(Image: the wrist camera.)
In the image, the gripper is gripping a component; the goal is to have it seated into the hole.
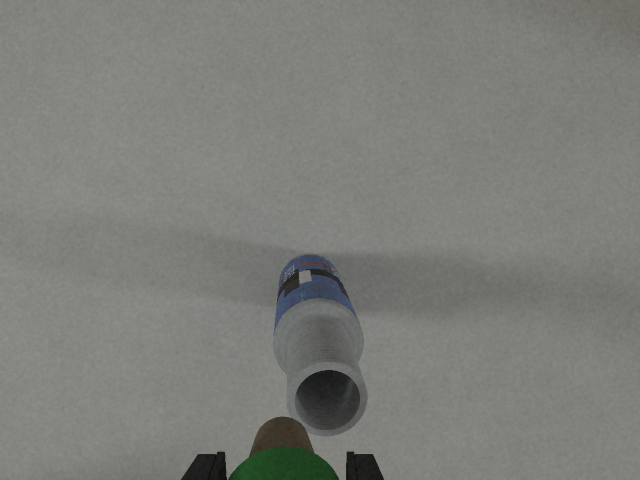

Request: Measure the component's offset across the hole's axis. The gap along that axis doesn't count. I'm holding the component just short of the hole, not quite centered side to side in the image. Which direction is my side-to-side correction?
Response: Rightward.
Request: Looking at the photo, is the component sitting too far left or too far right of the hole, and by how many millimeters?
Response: Too far left, 13.1 mm
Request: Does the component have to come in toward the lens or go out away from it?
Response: in
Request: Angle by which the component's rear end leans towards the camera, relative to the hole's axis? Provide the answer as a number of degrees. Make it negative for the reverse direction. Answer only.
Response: 5
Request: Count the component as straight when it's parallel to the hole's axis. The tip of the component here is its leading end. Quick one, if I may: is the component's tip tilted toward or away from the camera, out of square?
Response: Away
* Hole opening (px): (327, 400)
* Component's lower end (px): (281, 442)
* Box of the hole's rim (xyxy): [294, 370, 360, 429]
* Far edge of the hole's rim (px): (328, 430)
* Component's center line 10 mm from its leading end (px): (282, 466)
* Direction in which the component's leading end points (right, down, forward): [-0.10, -0.09, 0.99]
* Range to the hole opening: 12.9 cm
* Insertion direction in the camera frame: [-0.07, -0.18, 0.98]
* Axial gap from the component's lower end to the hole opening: 12.5 mm
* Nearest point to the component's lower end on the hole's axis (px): (331, 427)
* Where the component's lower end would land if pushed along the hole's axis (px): (282, 413)
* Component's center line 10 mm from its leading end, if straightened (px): (280, 470)
